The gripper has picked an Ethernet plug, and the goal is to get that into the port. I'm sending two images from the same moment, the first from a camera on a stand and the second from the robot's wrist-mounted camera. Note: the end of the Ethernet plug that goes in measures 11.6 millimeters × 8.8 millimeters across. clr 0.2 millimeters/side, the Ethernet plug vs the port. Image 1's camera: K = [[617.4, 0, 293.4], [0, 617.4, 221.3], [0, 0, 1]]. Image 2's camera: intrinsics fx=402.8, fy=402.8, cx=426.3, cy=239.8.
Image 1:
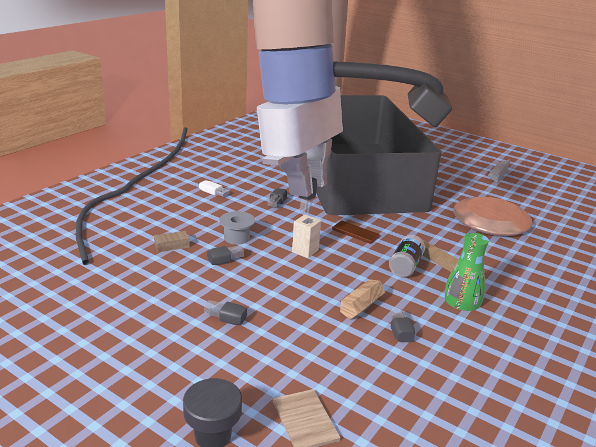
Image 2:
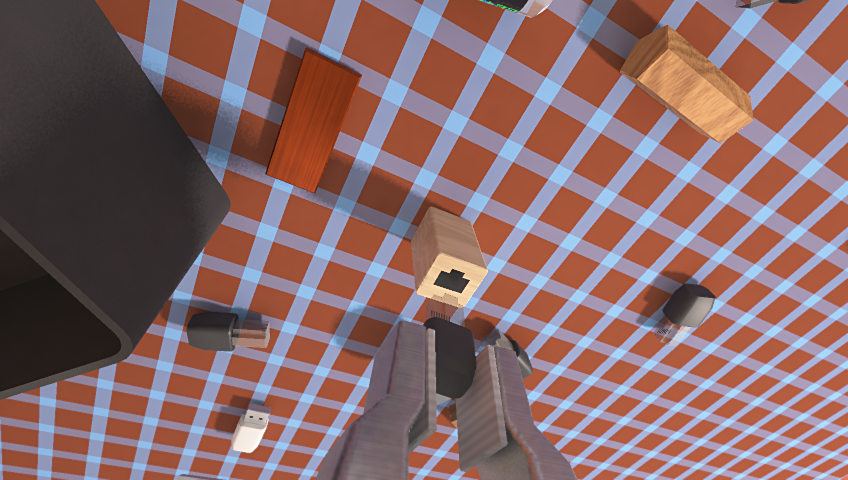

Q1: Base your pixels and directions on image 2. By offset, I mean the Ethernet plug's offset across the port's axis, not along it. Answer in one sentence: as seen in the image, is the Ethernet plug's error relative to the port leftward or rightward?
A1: Its error is leftward.
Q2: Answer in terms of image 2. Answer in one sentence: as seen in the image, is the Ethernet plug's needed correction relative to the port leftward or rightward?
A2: Its needed correction is rightward.
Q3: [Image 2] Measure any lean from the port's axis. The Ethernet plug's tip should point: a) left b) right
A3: a
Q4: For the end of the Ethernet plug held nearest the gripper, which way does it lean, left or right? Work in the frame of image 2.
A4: left
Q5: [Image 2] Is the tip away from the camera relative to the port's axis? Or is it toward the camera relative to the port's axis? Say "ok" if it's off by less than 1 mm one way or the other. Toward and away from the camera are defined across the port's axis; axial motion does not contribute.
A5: Away
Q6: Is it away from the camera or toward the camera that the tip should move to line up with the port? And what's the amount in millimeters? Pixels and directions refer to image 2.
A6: Toward, 2.7 mm
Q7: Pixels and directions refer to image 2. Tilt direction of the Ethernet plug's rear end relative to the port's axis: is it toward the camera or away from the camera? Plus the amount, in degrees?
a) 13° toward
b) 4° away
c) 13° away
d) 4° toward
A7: d
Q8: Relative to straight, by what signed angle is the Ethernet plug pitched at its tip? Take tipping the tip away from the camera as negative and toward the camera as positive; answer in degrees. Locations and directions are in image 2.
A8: -4°
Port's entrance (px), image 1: [307, 220]
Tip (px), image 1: [305, 210]
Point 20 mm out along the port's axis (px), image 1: [308, 203]
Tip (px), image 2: [444, 306]
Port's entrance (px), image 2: [451, 282]
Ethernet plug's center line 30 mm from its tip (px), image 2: [445, 371]
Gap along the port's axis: 9.0 mm
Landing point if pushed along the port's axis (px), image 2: [441, 289]
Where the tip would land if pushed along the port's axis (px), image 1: [304, 218]
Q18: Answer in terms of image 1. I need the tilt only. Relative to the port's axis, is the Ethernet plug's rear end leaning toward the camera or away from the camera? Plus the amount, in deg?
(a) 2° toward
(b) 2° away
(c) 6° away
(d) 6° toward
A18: c
